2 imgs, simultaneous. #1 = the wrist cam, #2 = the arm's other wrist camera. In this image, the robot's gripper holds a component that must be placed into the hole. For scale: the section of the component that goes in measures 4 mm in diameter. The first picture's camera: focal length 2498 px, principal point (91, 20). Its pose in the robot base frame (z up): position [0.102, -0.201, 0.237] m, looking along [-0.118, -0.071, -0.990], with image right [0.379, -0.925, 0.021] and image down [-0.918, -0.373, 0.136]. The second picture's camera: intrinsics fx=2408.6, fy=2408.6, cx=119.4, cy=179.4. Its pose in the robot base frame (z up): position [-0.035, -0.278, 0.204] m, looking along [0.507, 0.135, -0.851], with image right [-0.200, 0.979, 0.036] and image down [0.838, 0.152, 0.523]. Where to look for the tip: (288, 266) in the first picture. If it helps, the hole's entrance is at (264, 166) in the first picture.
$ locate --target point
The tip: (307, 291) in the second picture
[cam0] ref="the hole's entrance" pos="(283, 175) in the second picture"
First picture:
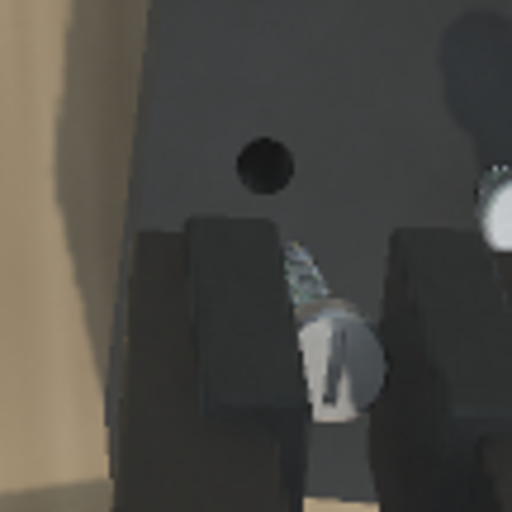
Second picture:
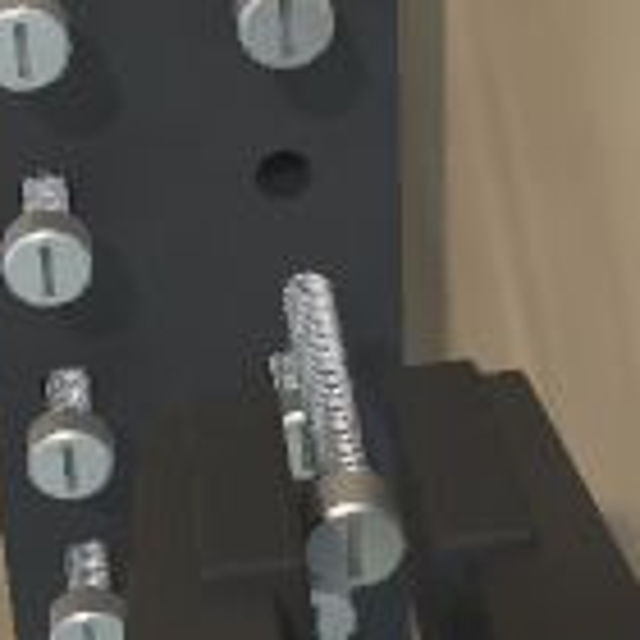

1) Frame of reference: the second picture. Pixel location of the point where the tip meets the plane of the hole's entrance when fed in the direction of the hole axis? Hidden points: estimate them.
(280, 143)
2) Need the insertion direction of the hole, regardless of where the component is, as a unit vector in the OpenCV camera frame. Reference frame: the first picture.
[-0.02, -0.14, 0.99]
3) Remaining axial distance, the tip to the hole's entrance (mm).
23.1 mm
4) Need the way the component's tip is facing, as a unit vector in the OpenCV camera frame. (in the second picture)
[-0.04, -0.54, 0.84]
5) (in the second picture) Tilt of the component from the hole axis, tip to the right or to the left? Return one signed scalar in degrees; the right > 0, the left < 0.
0
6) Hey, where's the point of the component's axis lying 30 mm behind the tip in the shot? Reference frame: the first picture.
(332, 364)
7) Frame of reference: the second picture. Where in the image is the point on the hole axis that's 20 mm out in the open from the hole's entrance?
(306, 303)
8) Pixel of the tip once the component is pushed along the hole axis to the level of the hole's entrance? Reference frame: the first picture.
(262, 204)
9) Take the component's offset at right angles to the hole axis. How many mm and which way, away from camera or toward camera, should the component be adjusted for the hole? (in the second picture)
3.4 mm away from the camera.
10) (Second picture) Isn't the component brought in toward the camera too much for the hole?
Yes
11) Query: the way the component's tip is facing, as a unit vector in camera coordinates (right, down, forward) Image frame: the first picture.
[-0.02, -0.12, 0.99]
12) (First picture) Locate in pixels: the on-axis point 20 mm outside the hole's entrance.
(287, 215)
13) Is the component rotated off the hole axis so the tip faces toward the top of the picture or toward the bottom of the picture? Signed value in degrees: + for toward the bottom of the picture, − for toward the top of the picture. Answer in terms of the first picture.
1
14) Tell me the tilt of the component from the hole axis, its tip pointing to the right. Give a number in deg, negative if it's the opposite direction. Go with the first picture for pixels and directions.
0
